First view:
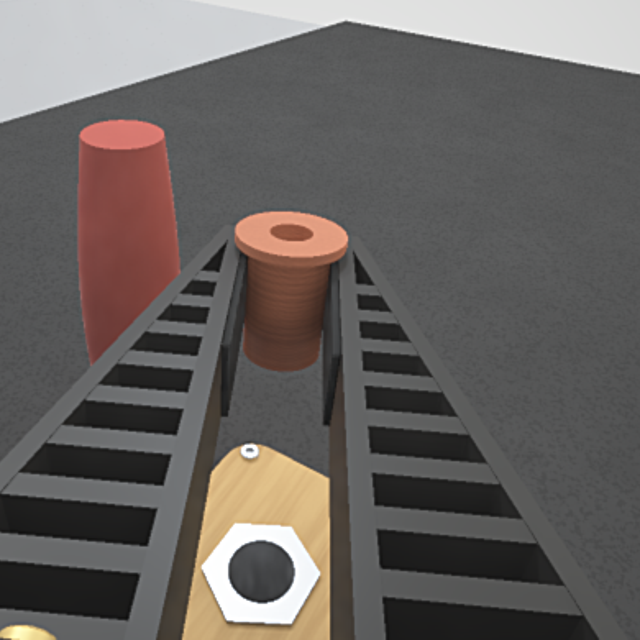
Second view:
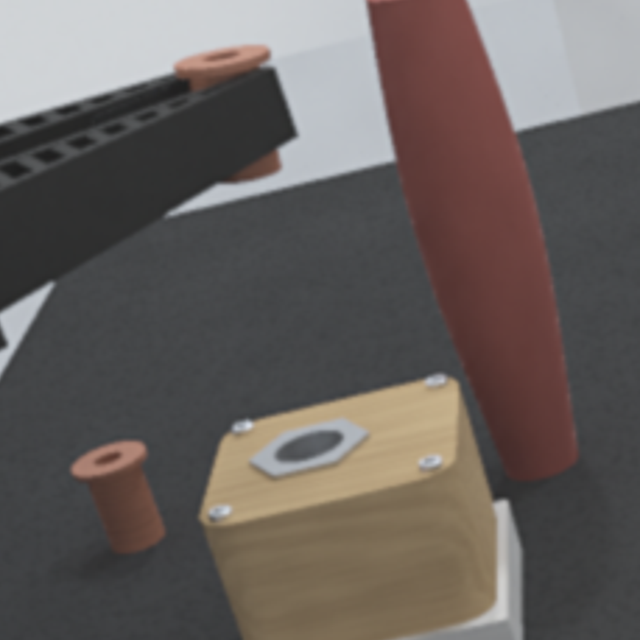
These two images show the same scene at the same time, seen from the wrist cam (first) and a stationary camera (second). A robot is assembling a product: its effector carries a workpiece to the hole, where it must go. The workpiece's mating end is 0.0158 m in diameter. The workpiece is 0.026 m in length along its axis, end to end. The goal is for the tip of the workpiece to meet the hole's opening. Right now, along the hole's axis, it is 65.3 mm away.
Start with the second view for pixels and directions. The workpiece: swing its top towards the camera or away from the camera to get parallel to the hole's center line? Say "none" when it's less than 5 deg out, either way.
none
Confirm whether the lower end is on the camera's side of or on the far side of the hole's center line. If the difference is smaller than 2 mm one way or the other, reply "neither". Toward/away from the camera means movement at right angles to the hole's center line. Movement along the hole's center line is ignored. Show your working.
The second view: lower end at (247, 174), hole at (308, 446)
The first view: lower end at (281, 349), hole at (261, 570)
Let g be the gap along the axis, d the offset away from the second view's camera, and s the offset to the right in the second view
s ≈ 5.8 mm
In the second view it looks 61.5 mm out along the axis: 0.93 g + 0.36 d = 61.5
In the first view it looks 0.2 mm across the axis (right is positive): -0.96 d + 0.29 s = 0.2
Solving: g = 65.5 mm, d = 1.5 mm
=> neither
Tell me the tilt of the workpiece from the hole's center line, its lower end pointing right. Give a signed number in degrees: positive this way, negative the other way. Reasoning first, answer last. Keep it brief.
Lower end at (247, 174)
20 mm back along its center line: (227, 84)
If it were straight, that would be at (219, 87)
The difference has a component of 8.6 px right
At about 4.59 px/mm, that's 8.6 / 4.59 = 1.9 mm
Its top leans asin(1.9 / 20) = 5° that way, so its lower end points left
=> -5
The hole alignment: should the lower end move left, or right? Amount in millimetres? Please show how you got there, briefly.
Lower end at (247, 174), hole at (308, 446)
Gap along the axis ≈ 65.3 mm
Pushed straight in, it lands at (331, 436)
Its miss has a component of 24.7 px right
Scale that way ≈ 4.26 px/mm
Offset = 24.7 / 4.26 = 5.8 mm
=> 5.8 mm left
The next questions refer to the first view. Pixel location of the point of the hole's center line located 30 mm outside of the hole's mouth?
(268, 488)
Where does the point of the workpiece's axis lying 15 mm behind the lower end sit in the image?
(286, 284)
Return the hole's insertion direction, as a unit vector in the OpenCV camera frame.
[-0.07, 0.86, 0.50]
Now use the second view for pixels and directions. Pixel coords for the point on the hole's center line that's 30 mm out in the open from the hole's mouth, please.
(270, 329)
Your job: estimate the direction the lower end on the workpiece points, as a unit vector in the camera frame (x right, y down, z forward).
[0.15, 0.89, 0.42]
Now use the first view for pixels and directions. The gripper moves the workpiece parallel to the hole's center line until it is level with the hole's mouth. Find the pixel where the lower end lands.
(263, 548)
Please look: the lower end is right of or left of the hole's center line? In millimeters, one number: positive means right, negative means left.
0.2
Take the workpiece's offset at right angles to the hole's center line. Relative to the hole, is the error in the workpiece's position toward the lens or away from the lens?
Away from the lens
